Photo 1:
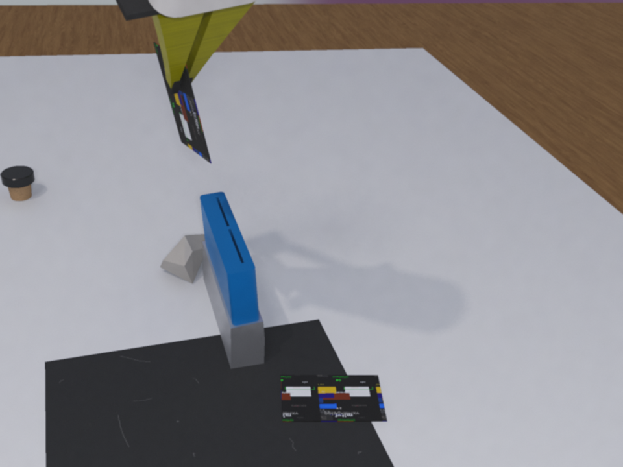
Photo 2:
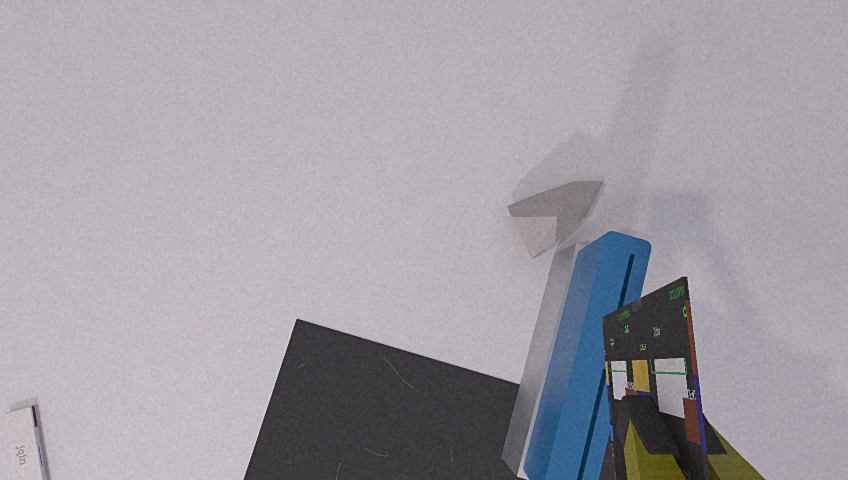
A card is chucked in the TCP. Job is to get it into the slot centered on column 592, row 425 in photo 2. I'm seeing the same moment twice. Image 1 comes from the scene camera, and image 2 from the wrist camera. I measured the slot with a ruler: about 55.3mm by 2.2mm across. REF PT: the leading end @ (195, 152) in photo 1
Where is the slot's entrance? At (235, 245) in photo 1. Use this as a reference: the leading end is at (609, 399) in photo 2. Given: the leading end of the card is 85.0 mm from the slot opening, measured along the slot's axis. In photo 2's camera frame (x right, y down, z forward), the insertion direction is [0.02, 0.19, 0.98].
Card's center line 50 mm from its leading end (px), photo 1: (180, 95)
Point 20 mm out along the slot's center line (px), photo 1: (233, 225)
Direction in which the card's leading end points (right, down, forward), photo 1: [0.14, 0.81, 0.56]
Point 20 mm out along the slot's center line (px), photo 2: (605, 432)
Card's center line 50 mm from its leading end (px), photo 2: (648, 411)
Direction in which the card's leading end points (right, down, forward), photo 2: [0.14, 0.23, 0.96]
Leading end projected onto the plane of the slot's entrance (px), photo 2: (554, 380)
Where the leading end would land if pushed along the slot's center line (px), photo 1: (206, 240)

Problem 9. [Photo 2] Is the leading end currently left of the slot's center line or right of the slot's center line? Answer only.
Left

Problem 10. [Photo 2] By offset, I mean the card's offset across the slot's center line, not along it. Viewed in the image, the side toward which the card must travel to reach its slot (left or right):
Right

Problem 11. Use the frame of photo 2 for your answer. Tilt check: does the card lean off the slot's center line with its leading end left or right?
Right

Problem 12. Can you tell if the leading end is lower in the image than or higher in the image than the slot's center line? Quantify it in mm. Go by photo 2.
Higher, 20.8 mm

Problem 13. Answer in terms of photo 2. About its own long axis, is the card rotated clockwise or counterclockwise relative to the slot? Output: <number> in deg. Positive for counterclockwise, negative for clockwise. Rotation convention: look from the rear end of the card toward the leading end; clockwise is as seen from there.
17

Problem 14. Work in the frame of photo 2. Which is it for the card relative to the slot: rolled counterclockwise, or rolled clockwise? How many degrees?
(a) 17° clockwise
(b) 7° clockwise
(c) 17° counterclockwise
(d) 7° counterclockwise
c

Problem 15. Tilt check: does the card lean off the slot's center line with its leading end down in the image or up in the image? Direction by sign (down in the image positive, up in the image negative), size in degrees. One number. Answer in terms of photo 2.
2

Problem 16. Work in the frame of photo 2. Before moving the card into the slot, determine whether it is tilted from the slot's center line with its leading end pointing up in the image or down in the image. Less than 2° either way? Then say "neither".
Down

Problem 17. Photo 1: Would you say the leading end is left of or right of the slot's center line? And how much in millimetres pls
Left, 24.2 mm
